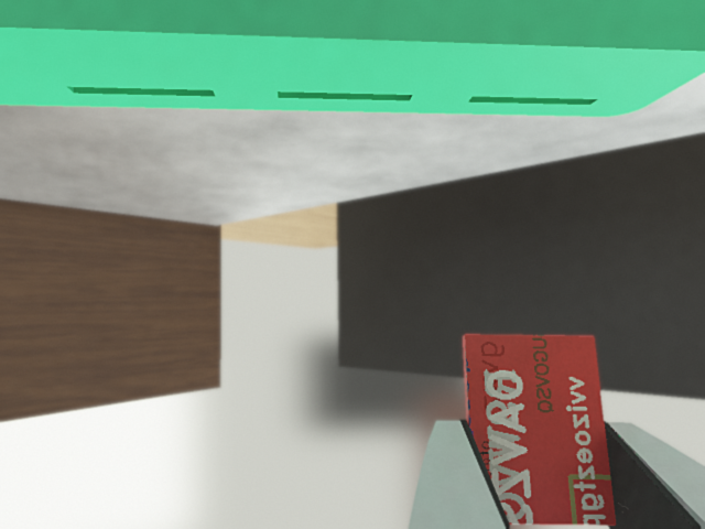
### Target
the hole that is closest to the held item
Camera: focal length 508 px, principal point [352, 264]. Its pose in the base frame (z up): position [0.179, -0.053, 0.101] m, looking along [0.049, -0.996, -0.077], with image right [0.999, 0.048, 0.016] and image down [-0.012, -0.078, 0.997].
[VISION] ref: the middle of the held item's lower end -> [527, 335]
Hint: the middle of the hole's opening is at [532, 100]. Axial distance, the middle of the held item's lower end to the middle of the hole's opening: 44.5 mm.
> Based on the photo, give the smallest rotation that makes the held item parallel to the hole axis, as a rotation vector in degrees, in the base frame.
[11, 2, 0]

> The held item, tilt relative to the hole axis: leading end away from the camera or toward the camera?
away

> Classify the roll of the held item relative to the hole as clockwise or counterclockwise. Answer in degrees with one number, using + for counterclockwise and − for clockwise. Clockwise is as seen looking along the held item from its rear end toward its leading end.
+5

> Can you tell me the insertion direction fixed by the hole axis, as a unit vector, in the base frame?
[0.00, 0.00, -1.00]

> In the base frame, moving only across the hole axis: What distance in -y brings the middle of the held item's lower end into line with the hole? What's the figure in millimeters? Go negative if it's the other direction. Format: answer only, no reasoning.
-2

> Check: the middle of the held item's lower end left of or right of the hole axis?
left
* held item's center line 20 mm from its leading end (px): [536, 448]
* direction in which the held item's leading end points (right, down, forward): [0.01, -0.96, 0.27]
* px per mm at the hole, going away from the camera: 1.9
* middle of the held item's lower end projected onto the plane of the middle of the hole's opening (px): [517, 103]
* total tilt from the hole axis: 11°
